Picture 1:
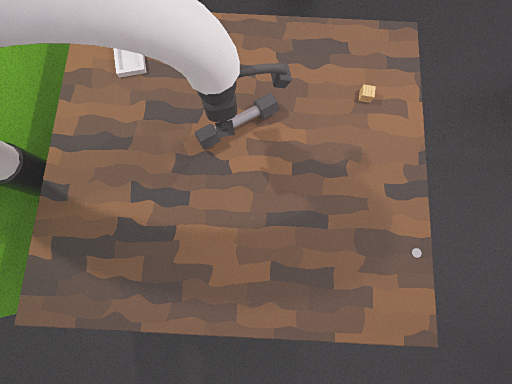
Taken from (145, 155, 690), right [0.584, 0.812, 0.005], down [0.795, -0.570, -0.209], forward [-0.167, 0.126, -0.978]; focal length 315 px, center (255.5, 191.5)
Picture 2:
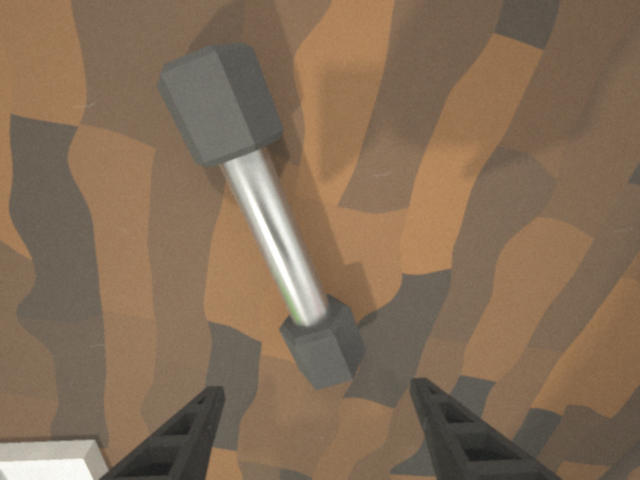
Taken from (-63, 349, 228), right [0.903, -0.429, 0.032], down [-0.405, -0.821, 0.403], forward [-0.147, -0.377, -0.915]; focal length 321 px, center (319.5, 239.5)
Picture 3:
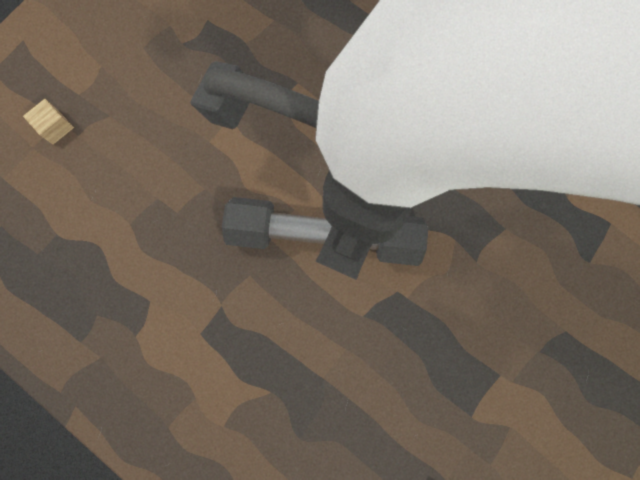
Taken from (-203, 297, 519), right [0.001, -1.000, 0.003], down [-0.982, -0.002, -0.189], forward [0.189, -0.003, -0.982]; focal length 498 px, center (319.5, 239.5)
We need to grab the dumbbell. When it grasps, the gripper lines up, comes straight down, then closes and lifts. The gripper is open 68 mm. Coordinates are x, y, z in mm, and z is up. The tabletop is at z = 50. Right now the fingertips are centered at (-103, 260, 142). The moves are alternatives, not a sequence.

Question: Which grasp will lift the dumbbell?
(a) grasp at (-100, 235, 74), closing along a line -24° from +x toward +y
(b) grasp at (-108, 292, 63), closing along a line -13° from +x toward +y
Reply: (b)

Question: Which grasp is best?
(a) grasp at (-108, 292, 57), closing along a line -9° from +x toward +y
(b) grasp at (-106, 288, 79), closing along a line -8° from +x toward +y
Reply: (a)

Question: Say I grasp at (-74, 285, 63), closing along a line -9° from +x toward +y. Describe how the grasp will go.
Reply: A finger hits the dumbbell on the way in.

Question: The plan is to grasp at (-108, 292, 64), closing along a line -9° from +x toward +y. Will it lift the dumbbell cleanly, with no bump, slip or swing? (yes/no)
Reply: yes
